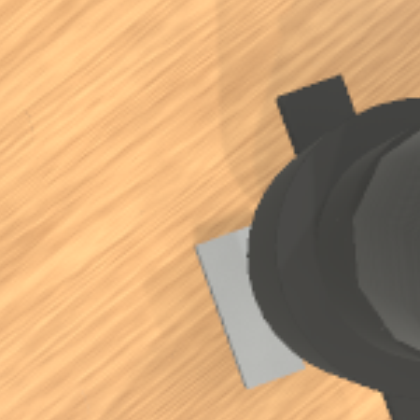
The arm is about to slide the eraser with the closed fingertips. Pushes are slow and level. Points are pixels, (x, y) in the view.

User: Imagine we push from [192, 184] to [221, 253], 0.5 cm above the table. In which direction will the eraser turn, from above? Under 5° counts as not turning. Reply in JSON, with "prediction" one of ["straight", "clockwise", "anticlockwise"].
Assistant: {"prediction": "straight"}
